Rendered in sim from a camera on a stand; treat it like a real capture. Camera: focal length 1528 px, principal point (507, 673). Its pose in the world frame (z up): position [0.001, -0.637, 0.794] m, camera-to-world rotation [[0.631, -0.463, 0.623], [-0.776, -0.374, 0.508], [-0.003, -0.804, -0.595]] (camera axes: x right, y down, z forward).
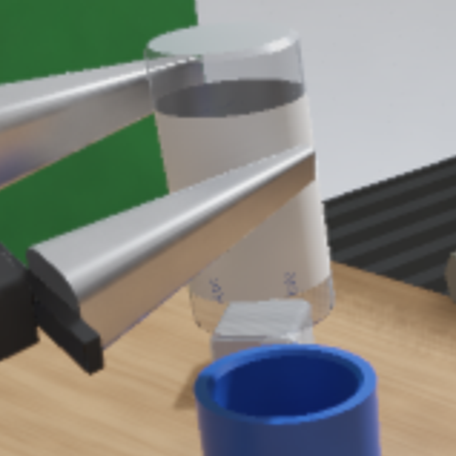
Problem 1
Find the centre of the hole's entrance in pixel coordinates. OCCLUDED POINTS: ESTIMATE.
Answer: (285, 381)

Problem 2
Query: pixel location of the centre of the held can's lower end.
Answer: (265, 314)

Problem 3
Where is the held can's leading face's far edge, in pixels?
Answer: (263, 292)

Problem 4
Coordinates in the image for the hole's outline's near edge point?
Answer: (289, 414)

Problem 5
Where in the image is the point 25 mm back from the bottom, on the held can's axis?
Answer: (254, 245)

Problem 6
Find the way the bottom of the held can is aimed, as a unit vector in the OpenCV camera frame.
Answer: [0.07, 0.82, 0.56]

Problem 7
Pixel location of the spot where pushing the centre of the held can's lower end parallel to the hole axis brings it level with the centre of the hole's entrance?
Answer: (271, 376)

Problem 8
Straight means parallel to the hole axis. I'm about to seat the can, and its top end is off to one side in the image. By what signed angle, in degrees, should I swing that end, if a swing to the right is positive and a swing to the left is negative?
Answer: 3°

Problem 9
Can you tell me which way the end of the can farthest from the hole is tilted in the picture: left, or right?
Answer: Left

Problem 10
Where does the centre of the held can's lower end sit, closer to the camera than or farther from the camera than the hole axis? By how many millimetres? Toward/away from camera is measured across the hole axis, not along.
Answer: Unclear from this view: somewhere between 2 mm farther and 13 mm farther. A closer look or another angle would help.

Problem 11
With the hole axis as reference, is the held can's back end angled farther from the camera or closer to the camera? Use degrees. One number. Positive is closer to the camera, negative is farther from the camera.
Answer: -3

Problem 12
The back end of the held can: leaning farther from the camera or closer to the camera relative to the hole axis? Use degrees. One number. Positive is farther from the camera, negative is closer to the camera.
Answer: 3

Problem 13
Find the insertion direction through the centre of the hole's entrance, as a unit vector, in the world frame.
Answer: [0.00, 0.00, -1.00]

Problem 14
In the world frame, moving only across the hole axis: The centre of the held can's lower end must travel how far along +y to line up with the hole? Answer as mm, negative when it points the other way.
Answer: -7
